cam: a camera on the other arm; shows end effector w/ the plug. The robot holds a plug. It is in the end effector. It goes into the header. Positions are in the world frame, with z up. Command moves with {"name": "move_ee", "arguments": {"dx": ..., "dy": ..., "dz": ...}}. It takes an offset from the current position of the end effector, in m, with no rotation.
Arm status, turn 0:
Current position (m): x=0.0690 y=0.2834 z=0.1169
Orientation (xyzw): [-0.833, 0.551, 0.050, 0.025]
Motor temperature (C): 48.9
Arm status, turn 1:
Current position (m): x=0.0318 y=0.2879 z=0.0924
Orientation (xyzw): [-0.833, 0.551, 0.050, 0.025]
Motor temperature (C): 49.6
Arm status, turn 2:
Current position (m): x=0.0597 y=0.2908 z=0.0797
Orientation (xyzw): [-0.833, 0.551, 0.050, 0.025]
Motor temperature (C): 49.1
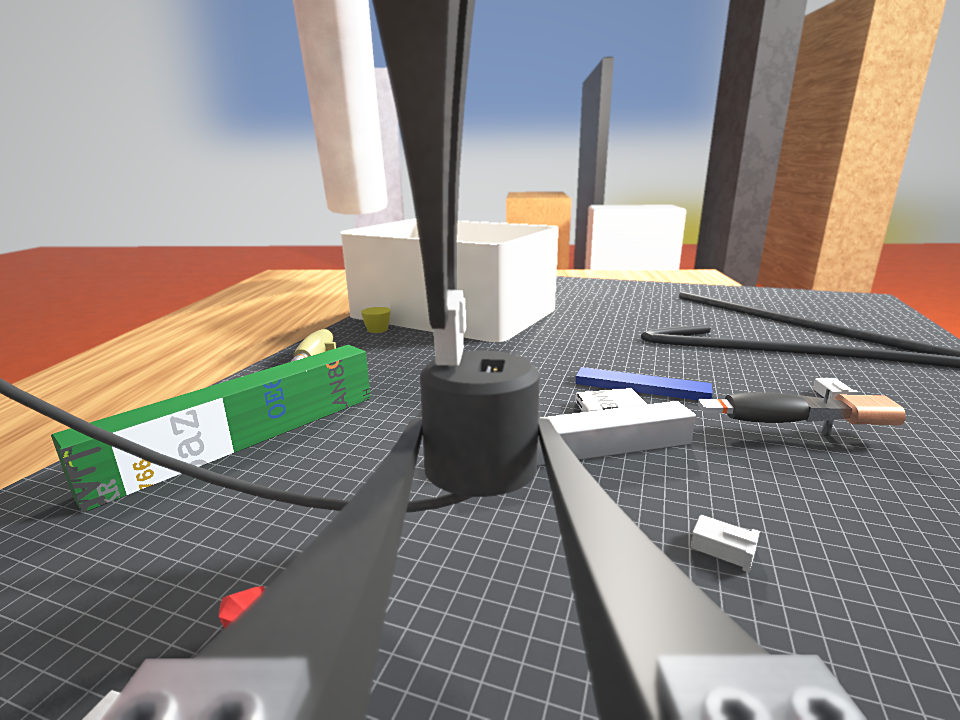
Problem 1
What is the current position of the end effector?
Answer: x=0.0597 y=0.2908 z=0.0797

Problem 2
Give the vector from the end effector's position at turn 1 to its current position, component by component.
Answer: x=0.0279 y=0.0029 z=-0.0127

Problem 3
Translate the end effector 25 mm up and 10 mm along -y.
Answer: {"name": "move_ee", "arguments": {"dx": 0.0000, "dy": -0.0100, "dz": 0.0250}}
